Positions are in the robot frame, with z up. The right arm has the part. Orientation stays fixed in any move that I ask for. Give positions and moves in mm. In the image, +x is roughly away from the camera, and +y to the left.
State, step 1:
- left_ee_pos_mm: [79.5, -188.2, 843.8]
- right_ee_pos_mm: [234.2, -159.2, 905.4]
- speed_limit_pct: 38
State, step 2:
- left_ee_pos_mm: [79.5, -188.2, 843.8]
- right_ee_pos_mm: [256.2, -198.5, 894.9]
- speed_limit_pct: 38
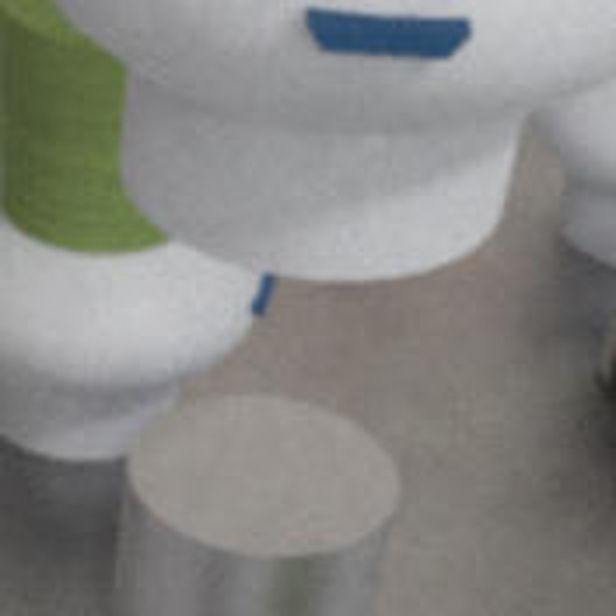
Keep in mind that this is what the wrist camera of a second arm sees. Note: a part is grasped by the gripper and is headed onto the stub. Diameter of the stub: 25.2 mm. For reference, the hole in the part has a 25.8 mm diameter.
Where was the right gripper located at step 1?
[234.2, -159.2, 905.4]
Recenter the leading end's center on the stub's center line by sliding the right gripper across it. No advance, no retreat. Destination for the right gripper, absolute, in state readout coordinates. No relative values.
[256.2, -198.5, 894.9]
